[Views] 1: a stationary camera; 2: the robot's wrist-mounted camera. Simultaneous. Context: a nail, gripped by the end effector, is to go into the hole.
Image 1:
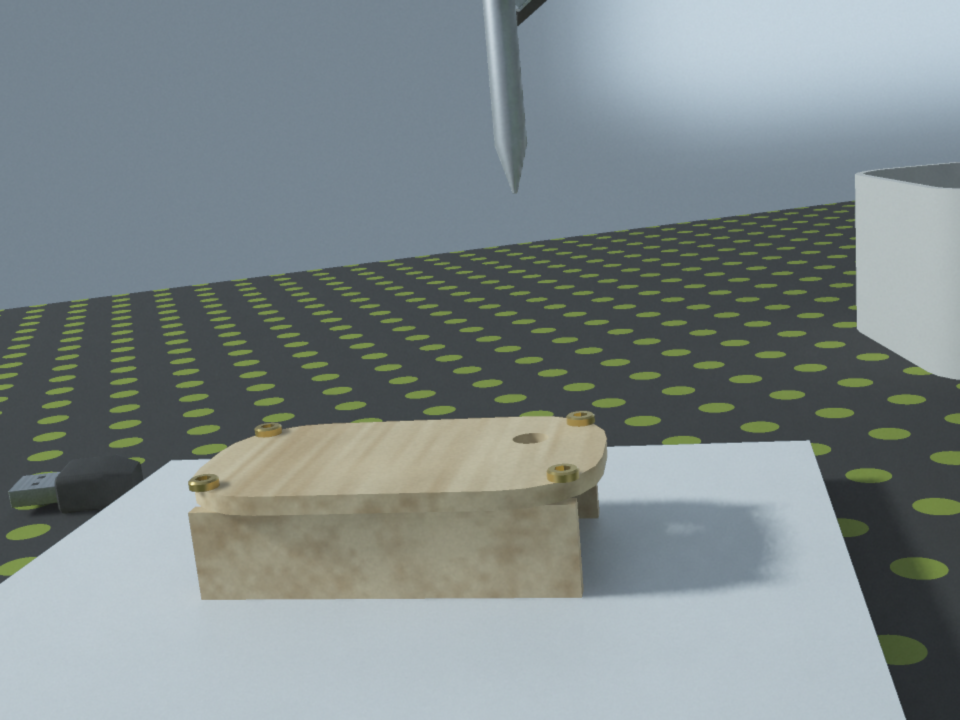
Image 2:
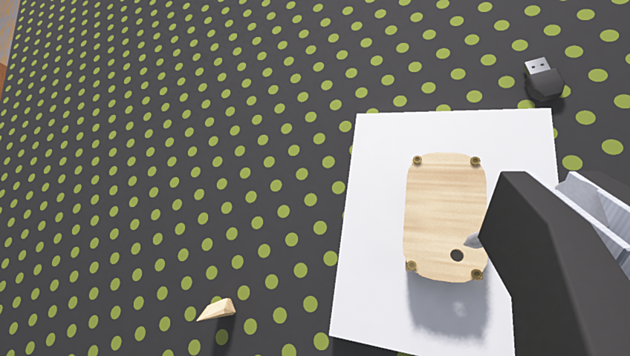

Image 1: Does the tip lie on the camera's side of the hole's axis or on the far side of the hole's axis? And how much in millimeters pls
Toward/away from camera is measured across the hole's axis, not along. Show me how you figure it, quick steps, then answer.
Tip at (515, 193), hole at (530, 438)
Gap along the axis ≈ 44.0 mm
Pushed straight in, it lands at (535, 441)
Its miss has a component of 3.7 px towards the camera
Scale that way ≈ 1.63 px/mm
Offset = 3.7 / 1.63 = 2.3 mm
=> camera's side, 2.3 mm

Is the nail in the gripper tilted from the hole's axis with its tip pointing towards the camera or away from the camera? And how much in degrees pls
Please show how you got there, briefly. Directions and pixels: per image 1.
If it were straight, the nail would be seen about 86° from end-on
It's seen about 103° from end-on
Its top leans 103 - 86 = 17° away from the camera, so its tip points towards the camera
=> towards, 17 deg

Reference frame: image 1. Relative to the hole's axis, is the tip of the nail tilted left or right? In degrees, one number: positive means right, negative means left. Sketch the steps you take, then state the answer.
Tip at (515, 193)
30 mm back along its center line: (500, 21)
If it were straight, that would be at (500, 8)
The difference has a component of 0.6 px left
At about 5.98 px/mm, that's 0.6 / 5.98 = 0.1 mm
Its top leans asin(0.1 / 30) = 0° that way
=> 0
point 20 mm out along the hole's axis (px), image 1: (521, 329)
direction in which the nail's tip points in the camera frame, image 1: [0.08, 0.99, -0.08]
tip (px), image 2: (464, 244)
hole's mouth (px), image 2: (457, 255)
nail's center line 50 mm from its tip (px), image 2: (561, 212)
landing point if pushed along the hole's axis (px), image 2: (452, 256)
